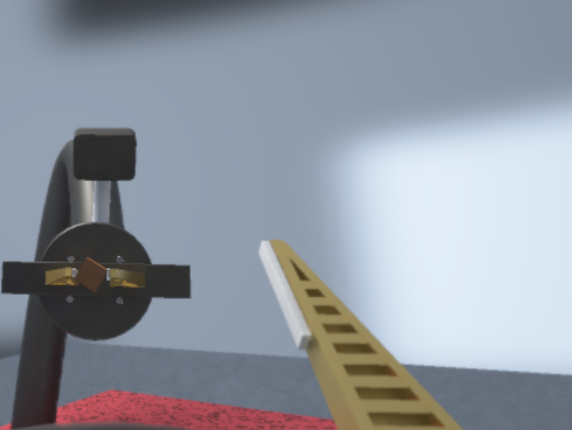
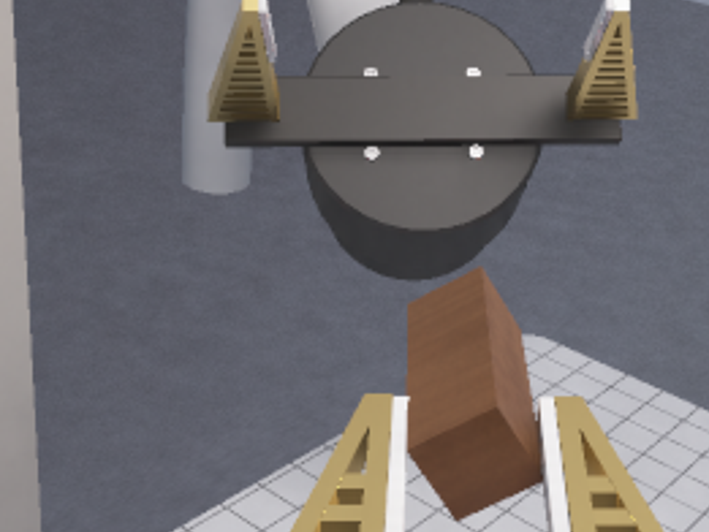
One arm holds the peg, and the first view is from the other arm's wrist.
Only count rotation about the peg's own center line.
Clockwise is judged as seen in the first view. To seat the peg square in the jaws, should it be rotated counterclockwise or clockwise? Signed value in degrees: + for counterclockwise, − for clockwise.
30
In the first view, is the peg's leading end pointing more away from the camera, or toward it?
Toward
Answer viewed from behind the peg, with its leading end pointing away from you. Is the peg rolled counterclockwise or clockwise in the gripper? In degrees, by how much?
30° counterclockwise
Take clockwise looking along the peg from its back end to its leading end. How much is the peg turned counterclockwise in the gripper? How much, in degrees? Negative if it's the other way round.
30
